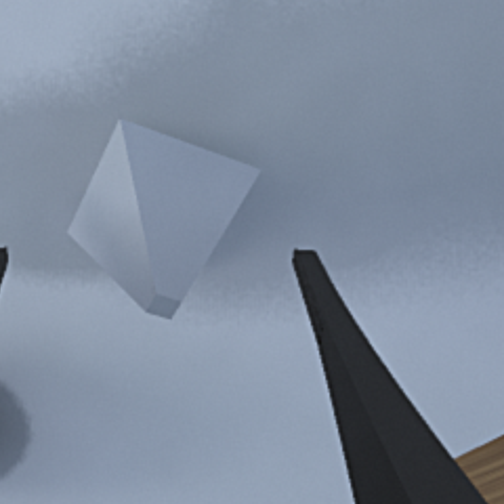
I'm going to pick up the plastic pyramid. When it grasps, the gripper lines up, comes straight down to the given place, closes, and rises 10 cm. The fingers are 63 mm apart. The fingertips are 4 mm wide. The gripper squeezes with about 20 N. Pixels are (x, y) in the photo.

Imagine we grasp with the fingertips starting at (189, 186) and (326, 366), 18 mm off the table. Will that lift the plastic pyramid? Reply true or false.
false
